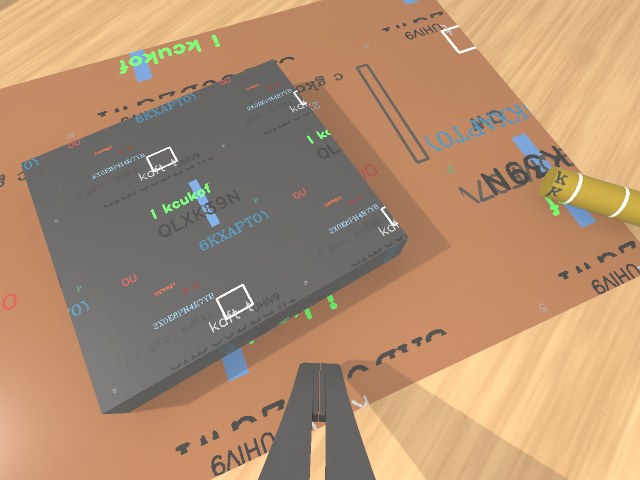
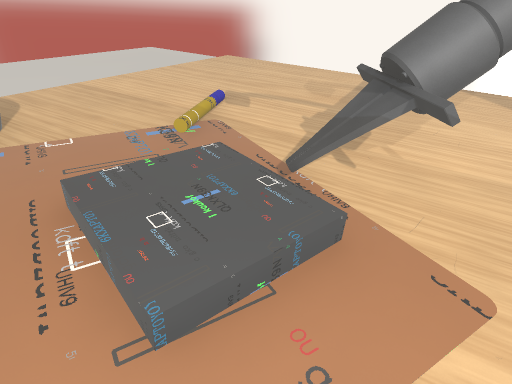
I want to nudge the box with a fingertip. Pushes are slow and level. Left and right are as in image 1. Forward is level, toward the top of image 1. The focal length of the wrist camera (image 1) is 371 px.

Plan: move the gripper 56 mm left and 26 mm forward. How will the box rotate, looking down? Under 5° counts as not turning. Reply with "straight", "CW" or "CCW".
CW

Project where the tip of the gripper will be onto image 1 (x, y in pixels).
(190, 303)

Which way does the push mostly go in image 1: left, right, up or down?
left

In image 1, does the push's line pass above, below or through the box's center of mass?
Below it
